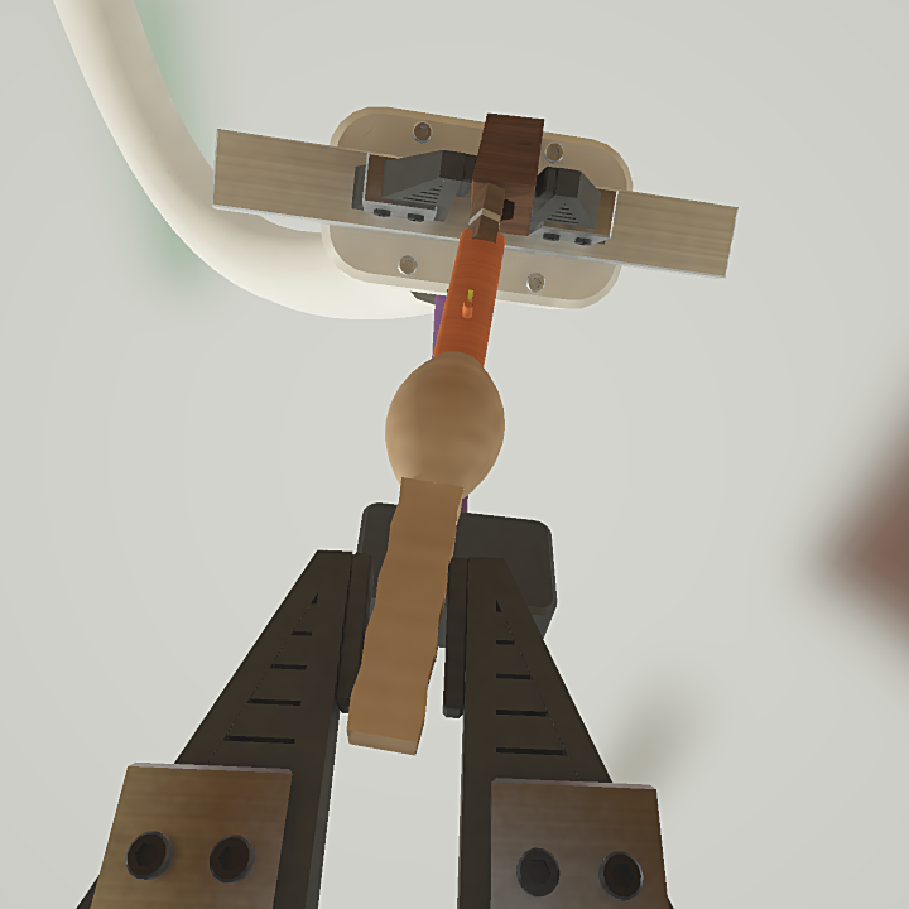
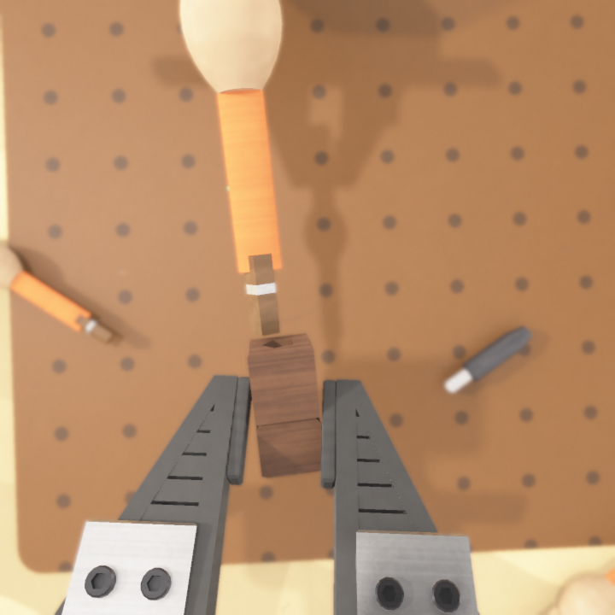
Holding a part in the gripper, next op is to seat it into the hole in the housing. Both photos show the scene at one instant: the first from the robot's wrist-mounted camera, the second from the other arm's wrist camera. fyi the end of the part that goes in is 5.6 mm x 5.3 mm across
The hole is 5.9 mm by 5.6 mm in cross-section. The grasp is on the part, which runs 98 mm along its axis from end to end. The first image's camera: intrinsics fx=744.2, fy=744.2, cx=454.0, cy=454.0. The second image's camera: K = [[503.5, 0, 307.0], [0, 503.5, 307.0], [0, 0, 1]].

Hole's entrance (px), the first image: (500, 209)
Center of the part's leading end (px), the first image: (491, 195)
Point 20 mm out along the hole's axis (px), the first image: (487, 279)
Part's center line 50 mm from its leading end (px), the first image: (450, 402)
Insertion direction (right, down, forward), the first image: [0.15, -0.80, 0.58]
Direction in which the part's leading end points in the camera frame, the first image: [0.15, -0.80, 0.58]
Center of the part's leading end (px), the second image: (267, 332)
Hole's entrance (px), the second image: (278, 343)
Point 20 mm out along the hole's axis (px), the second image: (266, 233)
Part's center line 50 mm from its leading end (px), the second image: (235, 49)
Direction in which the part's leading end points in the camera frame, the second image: [0.10, 0.98, 0.19]
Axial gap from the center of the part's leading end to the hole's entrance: 1.4 mm
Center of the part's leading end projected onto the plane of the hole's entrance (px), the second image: (268, 339)
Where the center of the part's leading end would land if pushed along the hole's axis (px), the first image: (492, 191)
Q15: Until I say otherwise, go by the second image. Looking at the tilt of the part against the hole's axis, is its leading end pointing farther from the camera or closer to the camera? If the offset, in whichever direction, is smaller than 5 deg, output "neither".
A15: neither
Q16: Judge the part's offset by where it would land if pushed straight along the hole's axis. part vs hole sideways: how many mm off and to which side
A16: 1.9 mm, left
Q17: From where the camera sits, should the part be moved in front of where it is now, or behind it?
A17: in front
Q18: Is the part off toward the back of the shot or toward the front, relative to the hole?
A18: Toward the back
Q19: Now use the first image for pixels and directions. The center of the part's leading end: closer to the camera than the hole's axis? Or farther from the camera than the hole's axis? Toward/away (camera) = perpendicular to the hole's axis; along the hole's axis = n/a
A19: Closer
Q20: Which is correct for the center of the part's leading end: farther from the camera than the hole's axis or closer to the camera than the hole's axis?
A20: Closer
